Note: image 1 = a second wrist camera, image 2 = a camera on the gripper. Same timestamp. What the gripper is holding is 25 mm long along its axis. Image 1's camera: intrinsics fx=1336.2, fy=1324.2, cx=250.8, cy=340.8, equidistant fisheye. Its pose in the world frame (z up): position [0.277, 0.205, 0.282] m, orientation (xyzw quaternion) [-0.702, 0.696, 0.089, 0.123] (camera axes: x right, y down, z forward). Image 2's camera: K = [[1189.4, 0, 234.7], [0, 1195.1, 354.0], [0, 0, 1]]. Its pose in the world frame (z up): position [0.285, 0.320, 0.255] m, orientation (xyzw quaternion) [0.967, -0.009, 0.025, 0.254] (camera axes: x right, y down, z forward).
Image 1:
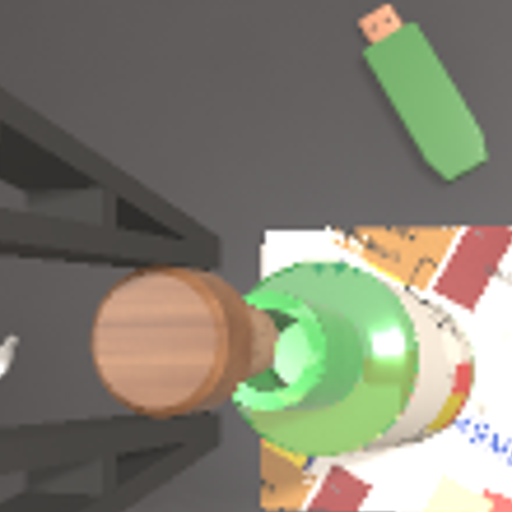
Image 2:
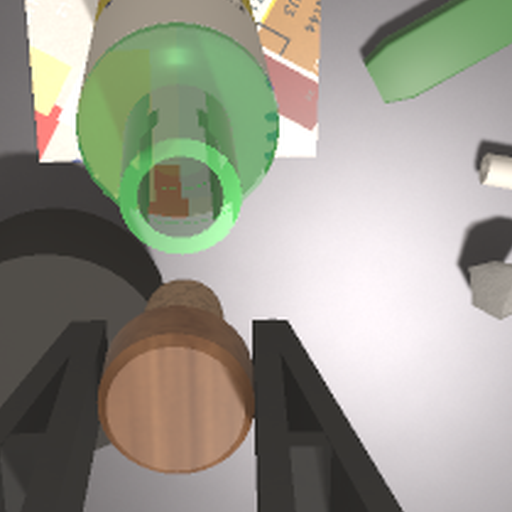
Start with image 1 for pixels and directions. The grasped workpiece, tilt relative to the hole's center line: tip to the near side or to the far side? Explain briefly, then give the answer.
If it were straight, the grasped workpiece would be seen about 18° from end-on
It's seen about 22° from end-on
Its back end leans 22 - 18 = 4° to the far side, so its tip points to the near side
Answer: near side
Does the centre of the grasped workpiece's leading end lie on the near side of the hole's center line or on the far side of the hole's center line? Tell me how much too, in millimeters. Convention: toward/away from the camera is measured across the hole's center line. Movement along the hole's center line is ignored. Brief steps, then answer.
Image 1: tip at (242, 341), hole at (267, 350)
Image 2: tip at (184, 314), hole at (180, 197)
Let g be the gap along the axis, d the offset away from image 1's camera, and s the offset downward in image 1
s ≈ -0.7 mm
In image 1 it looks 3.2 mm out along the axis: 0.29 g + 0.96 d + 0.01 s = 3.2
In image 2 it looks 13.8 mm out along the axis: 0.37 g - 0.92 d - 0.14 s = 13.8
Solving: g = 25.9 mm, d = -4.5 mm
Answer: near side, 4.5 mm
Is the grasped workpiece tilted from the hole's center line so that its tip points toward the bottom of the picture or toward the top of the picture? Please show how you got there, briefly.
Tip at (242, 341)
20 mm back along its center line: (172, 341)
If it were straight, that would be at (186, 332)
The difference has a component of 11.1 px toward the bottom of the picture
At about 9.27 px/mm, that's 11.1 / 9.27 = 1.2 mm
Its back end leans asin(1.2 / 20) = 3° that way, so its tip points toward the top of the picture
Answer: up
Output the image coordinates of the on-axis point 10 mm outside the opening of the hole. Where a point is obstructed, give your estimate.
(246, 347)
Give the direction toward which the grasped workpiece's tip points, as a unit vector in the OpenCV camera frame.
[0.37, 0.00, 0.93]
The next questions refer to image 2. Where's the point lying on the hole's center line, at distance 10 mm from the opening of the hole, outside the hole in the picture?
(181, 227)
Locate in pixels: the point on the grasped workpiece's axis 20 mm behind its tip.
(177, 390)
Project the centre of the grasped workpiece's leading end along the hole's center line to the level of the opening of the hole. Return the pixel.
(181, 228)
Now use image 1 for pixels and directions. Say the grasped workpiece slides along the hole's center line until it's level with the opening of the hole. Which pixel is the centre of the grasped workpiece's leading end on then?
(298, 350)
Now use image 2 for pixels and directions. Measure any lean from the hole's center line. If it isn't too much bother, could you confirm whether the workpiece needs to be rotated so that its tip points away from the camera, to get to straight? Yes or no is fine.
No
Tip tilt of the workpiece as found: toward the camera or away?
As found, the tip is tilted 4° away from the camera.
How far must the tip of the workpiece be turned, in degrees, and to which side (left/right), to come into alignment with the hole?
3 degrees, left
